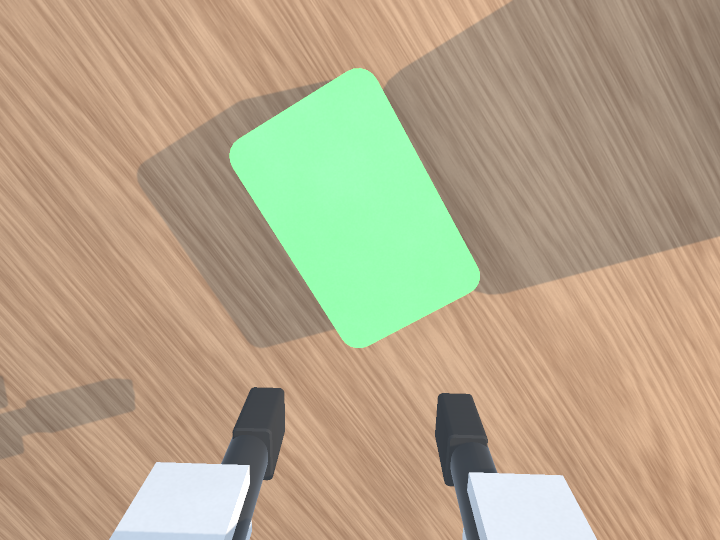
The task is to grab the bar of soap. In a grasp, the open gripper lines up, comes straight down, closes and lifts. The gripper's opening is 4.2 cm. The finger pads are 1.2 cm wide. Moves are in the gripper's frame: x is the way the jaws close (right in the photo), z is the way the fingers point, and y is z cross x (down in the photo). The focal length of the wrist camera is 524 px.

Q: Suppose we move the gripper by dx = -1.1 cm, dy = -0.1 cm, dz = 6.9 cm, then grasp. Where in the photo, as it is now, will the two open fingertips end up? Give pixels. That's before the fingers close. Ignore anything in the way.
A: [284, 314] and [388, 317]

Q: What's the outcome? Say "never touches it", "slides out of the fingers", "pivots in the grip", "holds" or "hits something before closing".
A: hits something before closing

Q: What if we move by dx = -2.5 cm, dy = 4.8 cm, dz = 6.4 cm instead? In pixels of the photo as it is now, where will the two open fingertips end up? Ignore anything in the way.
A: [249, 425] and [349, 428]

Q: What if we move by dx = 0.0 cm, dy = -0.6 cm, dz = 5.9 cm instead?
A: [308, 312] and [418, 316]

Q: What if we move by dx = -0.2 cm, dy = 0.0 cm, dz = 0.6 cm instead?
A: [279, 399] and [425, 404]

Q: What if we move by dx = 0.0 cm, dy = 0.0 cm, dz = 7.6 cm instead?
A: [313, 311] and [413, 314]
